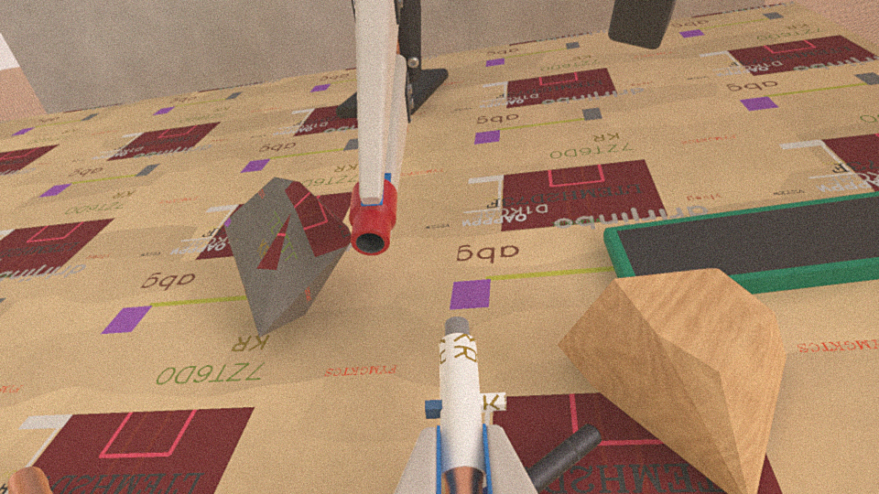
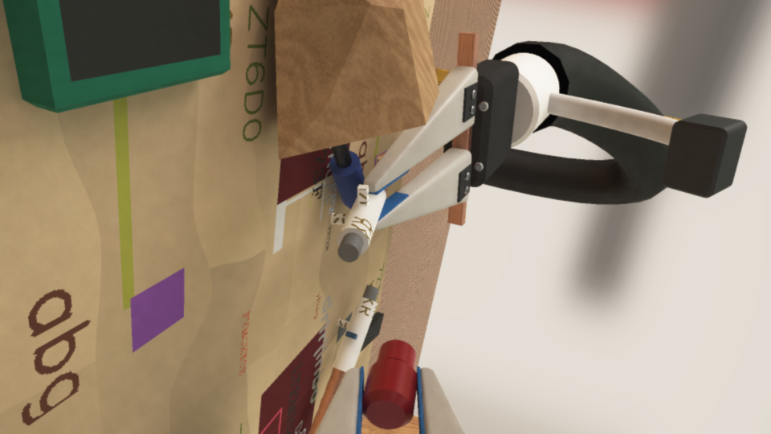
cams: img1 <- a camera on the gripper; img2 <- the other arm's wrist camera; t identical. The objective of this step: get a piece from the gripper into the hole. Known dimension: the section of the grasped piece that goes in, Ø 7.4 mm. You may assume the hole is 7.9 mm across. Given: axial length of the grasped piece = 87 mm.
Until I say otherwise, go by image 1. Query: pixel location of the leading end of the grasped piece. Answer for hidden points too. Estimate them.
(456, 323)
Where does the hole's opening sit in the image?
(370, 243)
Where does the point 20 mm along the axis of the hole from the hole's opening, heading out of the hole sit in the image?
(365, 294)
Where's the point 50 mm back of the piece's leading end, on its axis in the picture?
(464, 487)
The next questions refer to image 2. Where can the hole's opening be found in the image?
(397, 353)
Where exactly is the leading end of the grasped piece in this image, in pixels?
(348, 253)
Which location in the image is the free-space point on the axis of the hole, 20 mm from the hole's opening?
(405, 315)
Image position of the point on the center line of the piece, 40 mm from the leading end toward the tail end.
(369, 202)
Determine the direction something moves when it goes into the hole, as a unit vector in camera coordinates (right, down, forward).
[-0.14, 0.45, -0.88]
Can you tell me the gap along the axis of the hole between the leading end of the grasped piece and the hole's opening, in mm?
17.4 mm
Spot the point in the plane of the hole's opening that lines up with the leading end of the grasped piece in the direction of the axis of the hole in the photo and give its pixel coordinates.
(335, 282)
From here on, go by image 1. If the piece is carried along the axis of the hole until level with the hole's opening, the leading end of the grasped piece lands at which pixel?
(454, 280)
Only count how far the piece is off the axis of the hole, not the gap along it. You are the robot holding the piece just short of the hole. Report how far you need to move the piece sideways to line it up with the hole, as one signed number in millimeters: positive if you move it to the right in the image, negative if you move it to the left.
-26.7 mm
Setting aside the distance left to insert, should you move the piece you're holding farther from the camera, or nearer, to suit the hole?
Nearer
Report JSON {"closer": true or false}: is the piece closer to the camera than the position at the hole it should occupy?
{"closer": false}
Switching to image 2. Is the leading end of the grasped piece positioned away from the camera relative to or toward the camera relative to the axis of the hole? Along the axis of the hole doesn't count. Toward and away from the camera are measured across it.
toward
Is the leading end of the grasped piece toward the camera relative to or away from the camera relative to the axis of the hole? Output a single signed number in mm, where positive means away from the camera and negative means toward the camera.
-19.7
